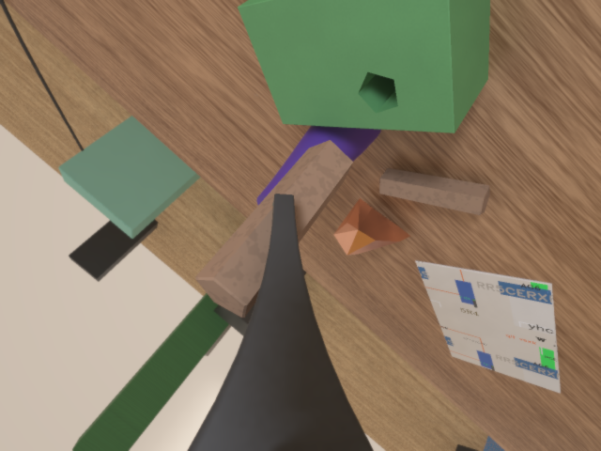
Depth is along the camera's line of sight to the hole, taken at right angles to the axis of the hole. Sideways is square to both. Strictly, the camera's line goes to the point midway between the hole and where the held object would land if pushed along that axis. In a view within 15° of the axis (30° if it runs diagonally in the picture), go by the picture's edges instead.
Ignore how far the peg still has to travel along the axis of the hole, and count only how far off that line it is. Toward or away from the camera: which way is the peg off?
Toward the camera
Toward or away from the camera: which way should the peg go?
Away from the camera
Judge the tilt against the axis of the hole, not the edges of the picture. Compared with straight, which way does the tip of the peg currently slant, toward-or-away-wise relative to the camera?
Away from the camera
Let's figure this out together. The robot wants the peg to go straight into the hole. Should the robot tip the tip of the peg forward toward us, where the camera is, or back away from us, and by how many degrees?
Forward toward us, 3 degrees.
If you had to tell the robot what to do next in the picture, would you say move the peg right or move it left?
I'd say move it left.
